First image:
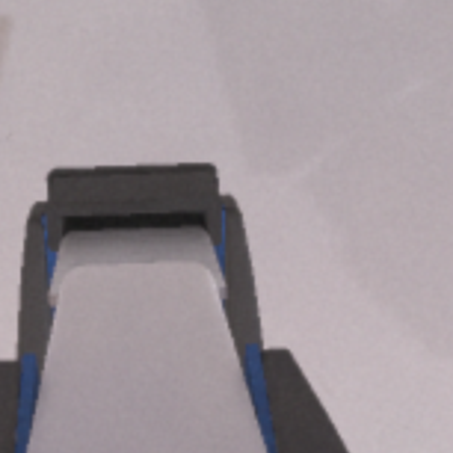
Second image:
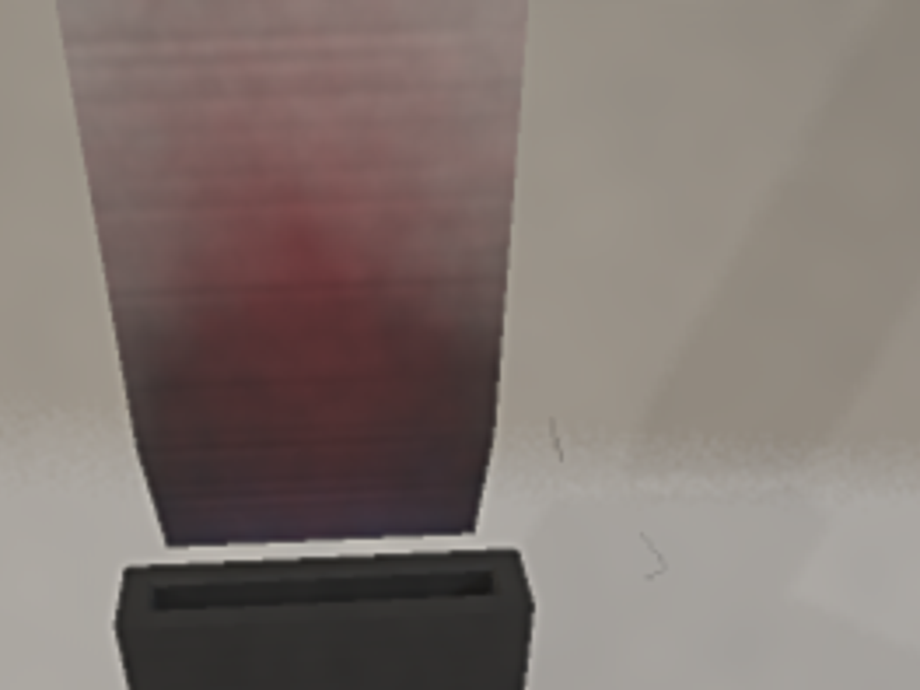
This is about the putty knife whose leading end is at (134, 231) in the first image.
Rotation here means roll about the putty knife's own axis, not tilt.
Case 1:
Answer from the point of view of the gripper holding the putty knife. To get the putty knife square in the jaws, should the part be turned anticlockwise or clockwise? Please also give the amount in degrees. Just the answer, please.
0°
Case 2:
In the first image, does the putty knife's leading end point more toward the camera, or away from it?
Away
